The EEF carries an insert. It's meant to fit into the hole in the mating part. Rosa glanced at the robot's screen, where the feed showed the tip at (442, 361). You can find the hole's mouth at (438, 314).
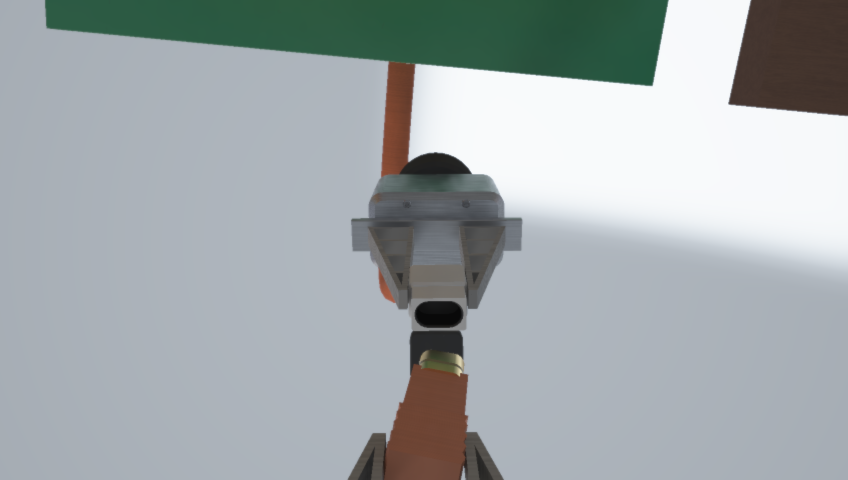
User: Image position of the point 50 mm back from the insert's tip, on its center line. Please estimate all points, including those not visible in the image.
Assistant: (429, 435)
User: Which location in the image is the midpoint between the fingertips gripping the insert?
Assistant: (424, 445)
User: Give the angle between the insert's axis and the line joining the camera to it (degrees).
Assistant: 26°
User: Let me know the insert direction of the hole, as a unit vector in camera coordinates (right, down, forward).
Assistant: [0.00, -0.29, 0.96]
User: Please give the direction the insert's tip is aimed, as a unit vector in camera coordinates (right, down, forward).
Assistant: [0.11, -0.24, 0.96]
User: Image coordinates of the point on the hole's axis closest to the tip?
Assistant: (441, 343)
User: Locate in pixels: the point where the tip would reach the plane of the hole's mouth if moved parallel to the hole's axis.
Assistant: (440, 330)
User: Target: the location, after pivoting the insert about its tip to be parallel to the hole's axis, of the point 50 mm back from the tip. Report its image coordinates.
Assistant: (448, 442)
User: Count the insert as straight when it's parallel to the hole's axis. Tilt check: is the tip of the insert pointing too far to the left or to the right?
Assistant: right
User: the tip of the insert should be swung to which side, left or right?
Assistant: left
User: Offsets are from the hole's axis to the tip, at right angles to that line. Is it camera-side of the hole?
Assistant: No.
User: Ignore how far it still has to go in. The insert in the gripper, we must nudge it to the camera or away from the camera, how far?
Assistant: To the camera, 7.2 mm.
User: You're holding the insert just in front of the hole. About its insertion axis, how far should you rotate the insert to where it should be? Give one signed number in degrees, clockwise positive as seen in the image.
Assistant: -9°
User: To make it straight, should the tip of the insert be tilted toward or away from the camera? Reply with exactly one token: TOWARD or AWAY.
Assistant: TOWARD
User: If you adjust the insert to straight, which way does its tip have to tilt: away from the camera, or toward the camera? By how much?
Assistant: Toward the camera, 3 degrees
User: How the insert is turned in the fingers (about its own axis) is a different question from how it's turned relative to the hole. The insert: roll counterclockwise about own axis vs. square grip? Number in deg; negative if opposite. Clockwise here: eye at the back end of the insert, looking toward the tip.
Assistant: -9
